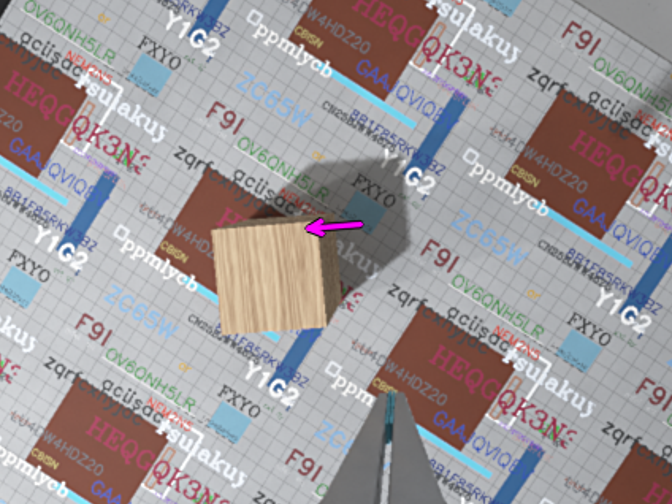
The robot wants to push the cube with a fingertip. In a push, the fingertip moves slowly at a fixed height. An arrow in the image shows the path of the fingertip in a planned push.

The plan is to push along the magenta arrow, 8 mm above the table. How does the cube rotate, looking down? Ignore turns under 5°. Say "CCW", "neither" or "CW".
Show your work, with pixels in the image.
The push goes from (360, 224) to (309, 228).
In the image, it goes mostly left.
The center of mass is at (282, 268). Projected to the push's height, it's at (291, 262).
The push's line passes above the center of mass.
Pushing left, above the center of mass, turns it counterclockwise.
Answer: CCW
